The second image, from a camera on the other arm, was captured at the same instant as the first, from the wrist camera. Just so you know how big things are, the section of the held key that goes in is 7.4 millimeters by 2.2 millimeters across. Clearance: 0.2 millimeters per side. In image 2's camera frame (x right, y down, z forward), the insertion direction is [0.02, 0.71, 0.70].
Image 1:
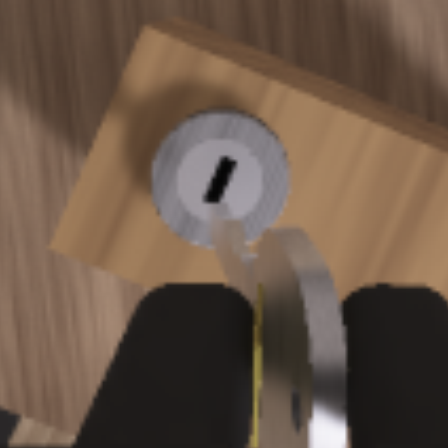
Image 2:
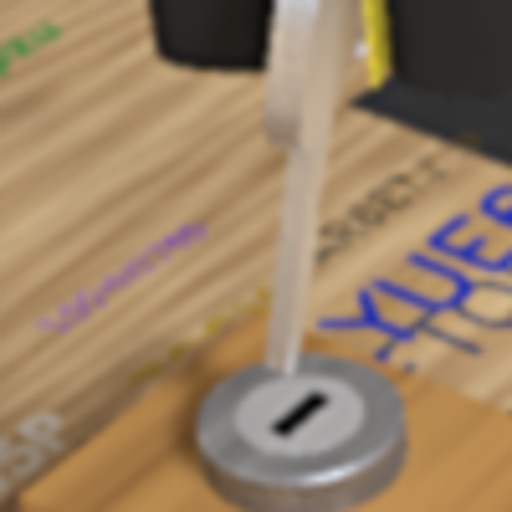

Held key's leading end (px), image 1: (215, 210)
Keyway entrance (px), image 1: (220, 181)
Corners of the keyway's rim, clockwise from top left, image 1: (222, 154), (237, 161), (218, 207), (202, 200)
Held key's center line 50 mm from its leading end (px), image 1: (301, 384)
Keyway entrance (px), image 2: (300, 414)
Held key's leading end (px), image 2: (283, 363)
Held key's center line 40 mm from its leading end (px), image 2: (323, 47)
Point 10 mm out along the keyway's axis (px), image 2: (289, 336)
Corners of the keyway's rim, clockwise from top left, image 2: (266, 430), (313, 391), (332, 399), (286, 438)
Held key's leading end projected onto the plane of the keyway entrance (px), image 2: (292, 429)
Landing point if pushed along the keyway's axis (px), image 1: (219, 197)
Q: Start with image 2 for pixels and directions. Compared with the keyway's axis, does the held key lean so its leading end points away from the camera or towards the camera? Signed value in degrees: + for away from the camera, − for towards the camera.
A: 11
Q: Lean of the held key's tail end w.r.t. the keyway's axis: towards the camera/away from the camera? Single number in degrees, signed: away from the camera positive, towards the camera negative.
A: -11
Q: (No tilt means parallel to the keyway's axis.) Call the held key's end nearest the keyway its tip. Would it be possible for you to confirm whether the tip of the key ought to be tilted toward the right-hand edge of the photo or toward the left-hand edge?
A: It ought to be tilted toward the right-hand edge.
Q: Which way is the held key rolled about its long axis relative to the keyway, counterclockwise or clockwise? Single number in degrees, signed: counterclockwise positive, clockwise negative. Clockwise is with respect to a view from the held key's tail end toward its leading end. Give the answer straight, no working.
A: 22
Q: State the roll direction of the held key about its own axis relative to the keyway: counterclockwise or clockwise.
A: Counterclockwise
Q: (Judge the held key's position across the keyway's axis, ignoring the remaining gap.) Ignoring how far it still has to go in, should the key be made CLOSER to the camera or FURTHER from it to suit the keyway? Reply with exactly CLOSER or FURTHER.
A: FURTHER
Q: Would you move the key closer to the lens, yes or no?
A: No
